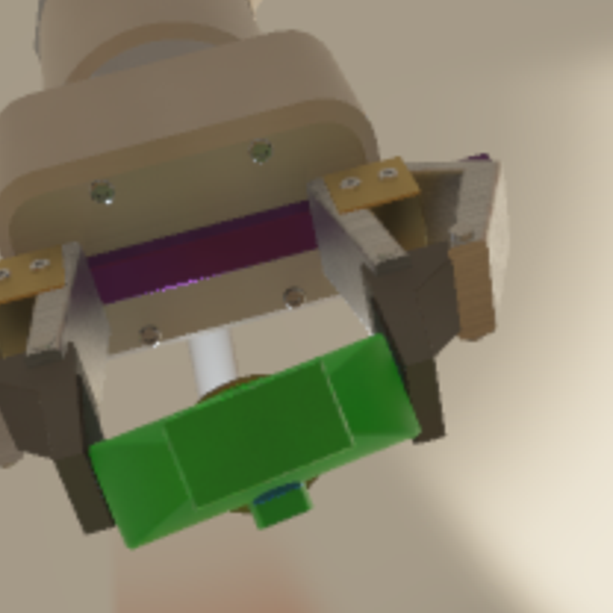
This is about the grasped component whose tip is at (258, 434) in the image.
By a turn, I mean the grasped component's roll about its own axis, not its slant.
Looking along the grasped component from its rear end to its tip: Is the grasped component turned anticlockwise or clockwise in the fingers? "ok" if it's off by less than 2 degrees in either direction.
Clockwise

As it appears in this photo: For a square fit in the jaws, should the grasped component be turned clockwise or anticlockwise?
Clockwise

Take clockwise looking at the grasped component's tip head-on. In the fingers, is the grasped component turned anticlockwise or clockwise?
Anticlockwise

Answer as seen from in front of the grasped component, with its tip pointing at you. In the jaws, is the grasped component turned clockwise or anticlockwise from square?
Anticlockwise
